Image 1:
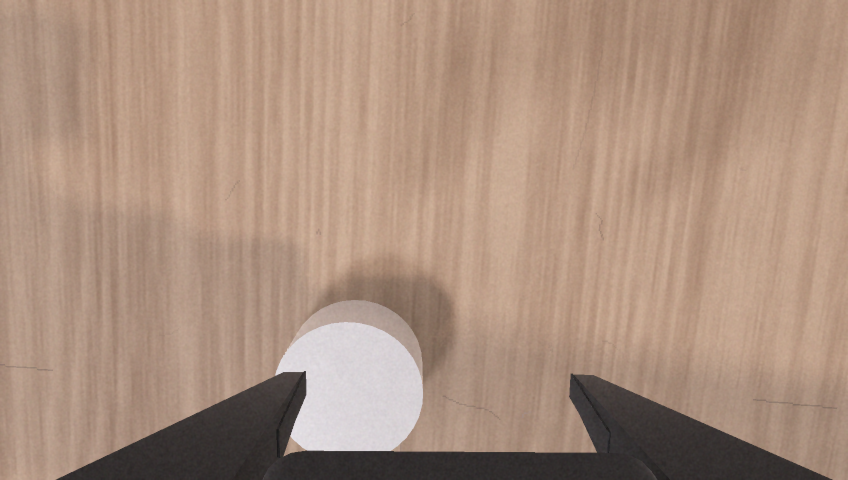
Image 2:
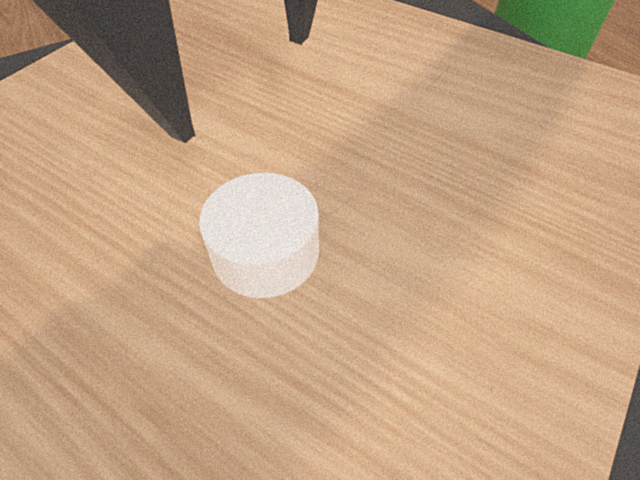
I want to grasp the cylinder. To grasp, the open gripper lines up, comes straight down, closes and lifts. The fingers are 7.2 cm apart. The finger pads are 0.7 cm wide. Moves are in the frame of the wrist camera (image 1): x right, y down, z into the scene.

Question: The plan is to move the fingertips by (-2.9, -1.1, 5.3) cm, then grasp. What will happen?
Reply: A finger catches its edge, and pushes it aside.
